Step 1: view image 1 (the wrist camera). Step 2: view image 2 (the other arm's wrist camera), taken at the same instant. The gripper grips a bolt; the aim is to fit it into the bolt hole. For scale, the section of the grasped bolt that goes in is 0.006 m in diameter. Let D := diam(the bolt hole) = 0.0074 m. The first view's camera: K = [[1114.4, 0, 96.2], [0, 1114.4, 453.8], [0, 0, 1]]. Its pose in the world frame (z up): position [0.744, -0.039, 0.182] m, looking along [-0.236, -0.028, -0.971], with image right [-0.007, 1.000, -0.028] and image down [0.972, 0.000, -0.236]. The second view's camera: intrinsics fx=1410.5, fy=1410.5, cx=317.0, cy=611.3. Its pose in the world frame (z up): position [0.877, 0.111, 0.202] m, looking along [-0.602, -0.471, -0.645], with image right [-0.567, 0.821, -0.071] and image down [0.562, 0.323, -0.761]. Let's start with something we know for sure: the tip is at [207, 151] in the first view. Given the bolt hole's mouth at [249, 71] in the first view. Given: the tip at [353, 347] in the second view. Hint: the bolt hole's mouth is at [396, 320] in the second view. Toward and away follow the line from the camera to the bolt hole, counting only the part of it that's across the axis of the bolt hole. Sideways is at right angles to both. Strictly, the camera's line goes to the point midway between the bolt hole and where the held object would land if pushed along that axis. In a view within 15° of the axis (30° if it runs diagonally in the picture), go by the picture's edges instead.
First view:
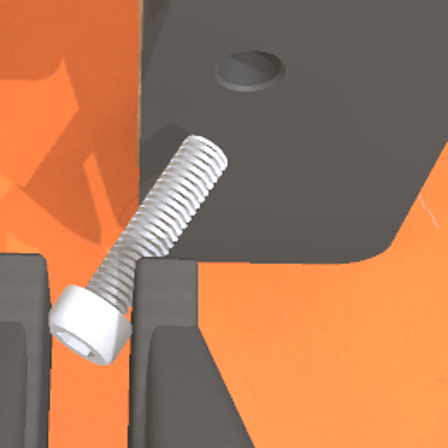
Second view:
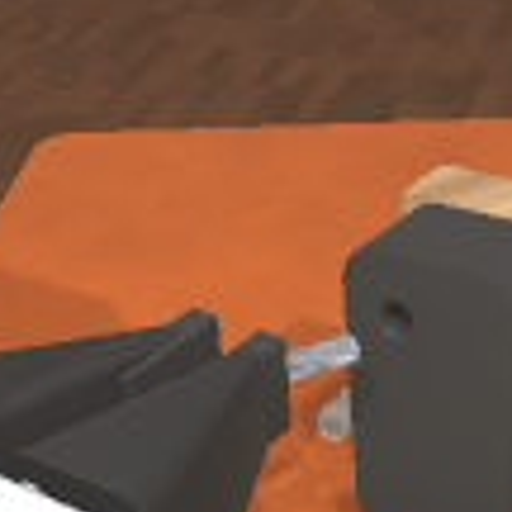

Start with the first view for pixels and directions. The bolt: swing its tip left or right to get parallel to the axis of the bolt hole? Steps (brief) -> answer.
Tip at [207, 151]
20 mm back along its center line: [114, 287]
If it were straight, that would be at [205, 311]
The difference has a component of 91.7 px left
At about 8.76 px/mm, that's 91.7 / 8.76 = 10.5 mm
Its tail end leans asin(10.5 / 20) = 32° that way, so its tip points right
Answer: Left
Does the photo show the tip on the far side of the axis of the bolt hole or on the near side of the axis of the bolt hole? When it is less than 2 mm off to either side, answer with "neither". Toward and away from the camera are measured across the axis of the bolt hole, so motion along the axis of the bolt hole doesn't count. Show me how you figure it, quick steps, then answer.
The first view: tip at [207, 151], bolt hole at [249, 71]
The second view: tip at [353, 347], bolt hole at [396, 320]
Let g be the gap along the axis, d the offset away from the first view's camera, and s the offset to the right in the first view
s ≈ -4.9 mm
In the first view it looks 8.6 mm out along the axis: 0.84 g + 0.54 d + 0.01 s = 8.6
In the second view it looks -1.0 mm across the axis (down is positive): 0.78 d + 0.63 s = -1.0
Solving: g = 8.6 mm, d = 2.7 mm
Answer: Far side
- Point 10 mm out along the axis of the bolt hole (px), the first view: [249, 149]
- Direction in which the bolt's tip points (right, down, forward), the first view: [0.55, -0.82, 0.15]
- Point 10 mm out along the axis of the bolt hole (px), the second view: [367, 342]
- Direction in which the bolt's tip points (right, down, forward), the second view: [0.92, -0.33, 0.23]
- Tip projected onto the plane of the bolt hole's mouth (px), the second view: [377, 328]
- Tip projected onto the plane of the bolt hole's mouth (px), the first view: [207, 86]
